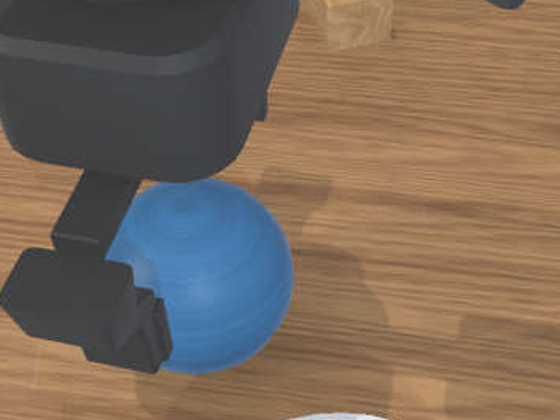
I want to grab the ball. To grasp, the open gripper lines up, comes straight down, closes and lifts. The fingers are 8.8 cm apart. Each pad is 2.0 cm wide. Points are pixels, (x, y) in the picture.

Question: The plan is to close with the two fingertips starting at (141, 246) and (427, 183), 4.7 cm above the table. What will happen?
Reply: A finger hits the ball on the way in.
